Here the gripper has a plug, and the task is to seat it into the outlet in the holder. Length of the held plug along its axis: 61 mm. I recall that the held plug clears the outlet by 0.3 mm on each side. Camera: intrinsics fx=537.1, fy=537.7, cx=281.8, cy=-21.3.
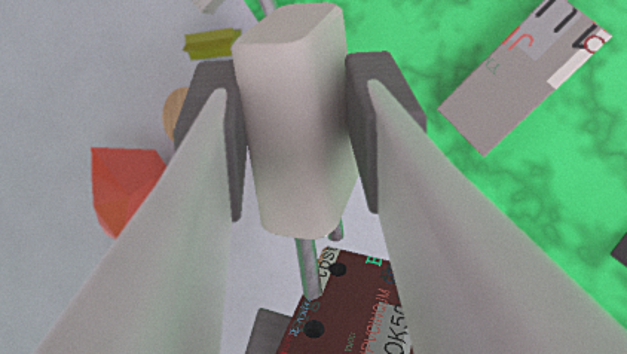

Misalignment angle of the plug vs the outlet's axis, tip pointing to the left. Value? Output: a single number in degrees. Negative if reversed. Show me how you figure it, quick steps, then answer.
Tip at x=325, y=263
50 mm back along its center line: x=296, y=68
If it were straight, that would be at x=316, y=70
The difference has a component of 20.2 px to the left
At about 4.53 px/mm, that's 20.2 / 4.53 = 4.5 mm
Its tail end leans asin(4.5 / 50) = 5° that way, so its tip points to the right
Answer: -5
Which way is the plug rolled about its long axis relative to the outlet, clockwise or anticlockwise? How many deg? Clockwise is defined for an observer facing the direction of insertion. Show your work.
Across its tip, its midline runs from x=317, y=262 to x=333, y=264
Matched to the outlet, that would run from x=317, y=262 to x=333, y=265
So it's rolled about 1° anticlockwise
Answer: Anticlockwise, 1 deg
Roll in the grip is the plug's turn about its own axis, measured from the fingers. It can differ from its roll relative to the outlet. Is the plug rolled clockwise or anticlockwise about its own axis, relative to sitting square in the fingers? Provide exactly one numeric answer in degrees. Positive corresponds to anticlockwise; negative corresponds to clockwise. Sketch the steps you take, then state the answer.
Across its tip, its midline runs from x=317, y=262 to x=333, y=264
Square in the fingers, that would run from x=316, y=264 to x=333, y=262
So it's rolled about 22° clockwise
Answer: -22
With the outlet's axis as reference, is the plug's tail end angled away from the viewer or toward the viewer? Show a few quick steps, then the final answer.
Tip at x=325, y=263
50 mm back along its center line: x=296, y=68
If it were straight, that would be at x=316, y=70
The difference has a component of 3.6 px away from the viewer
At about 1.81 px/mm, that's 3.6 / 1.81 = 2.0 mm
Its tail end leans asin(2.0 / 50) = 2° that way, so its tip points toward the viewer
Answer: Away
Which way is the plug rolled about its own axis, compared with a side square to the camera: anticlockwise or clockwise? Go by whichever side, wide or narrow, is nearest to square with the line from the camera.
Clockwise
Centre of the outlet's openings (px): x=326, y=297
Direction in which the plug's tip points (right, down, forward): [0.14, 0.97, 0.19]
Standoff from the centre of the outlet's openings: 9.7 mm
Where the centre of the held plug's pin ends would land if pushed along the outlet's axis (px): x=326, y=297
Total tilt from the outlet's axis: 6 deg
